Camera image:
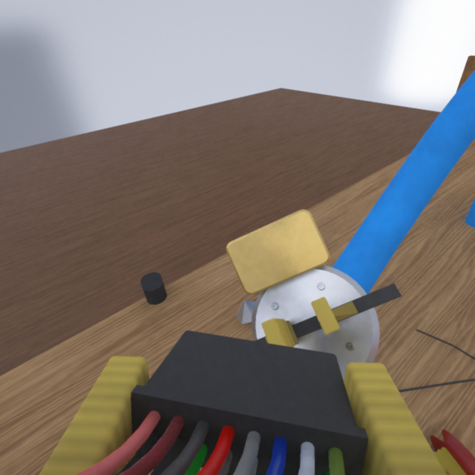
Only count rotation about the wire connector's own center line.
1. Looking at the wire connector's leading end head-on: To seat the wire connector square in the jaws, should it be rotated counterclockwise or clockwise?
clockwise
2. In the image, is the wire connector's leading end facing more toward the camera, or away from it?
away
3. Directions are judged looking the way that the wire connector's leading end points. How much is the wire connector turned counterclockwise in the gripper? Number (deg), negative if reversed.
-4
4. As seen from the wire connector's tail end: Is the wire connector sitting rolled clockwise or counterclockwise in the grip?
clockwise
